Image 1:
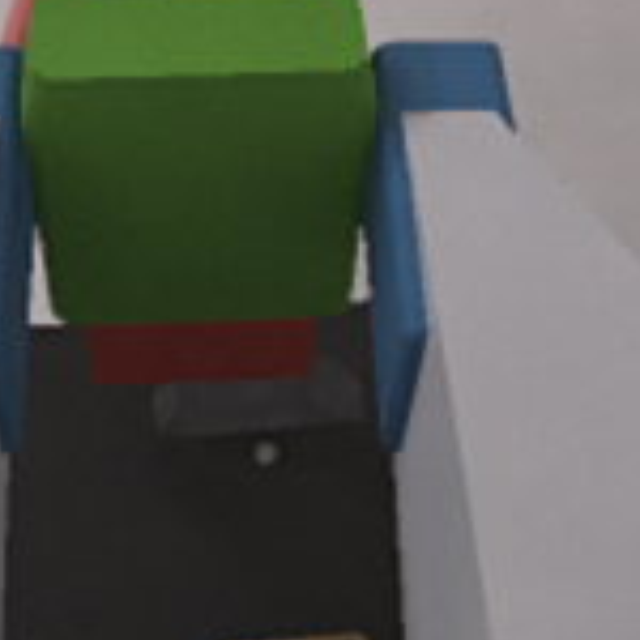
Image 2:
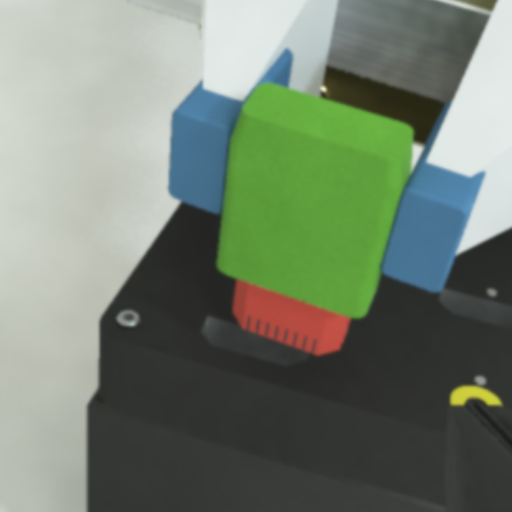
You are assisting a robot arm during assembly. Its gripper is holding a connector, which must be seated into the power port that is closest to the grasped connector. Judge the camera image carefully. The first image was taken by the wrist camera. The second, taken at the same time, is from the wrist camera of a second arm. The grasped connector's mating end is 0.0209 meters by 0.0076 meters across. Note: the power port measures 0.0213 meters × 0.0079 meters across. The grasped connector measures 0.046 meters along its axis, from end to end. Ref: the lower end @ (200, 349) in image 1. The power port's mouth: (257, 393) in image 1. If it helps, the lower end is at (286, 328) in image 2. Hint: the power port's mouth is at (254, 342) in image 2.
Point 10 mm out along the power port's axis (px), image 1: (265, 355)
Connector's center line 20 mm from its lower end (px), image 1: (199, 232)
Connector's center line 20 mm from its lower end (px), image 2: (302, 249)
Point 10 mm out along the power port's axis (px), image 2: (260, 302)
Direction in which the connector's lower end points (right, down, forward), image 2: [-0.10, 0.69, 0.72]
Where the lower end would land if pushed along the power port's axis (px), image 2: (281, 358)
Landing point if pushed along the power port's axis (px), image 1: (197, 378)
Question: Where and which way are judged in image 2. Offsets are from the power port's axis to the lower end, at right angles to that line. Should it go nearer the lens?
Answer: No
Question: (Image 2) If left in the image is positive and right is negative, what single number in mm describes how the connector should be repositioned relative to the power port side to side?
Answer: +6 mm
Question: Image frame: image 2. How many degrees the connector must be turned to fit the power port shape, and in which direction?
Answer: 4° counterclockwise
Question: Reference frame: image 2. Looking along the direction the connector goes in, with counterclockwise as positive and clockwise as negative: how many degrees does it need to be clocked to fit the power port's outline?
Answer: 4°
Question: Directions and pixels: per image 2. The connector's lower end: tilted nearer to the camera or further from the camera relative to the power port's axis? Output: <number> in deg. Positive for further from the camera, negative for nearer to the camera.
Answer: 8
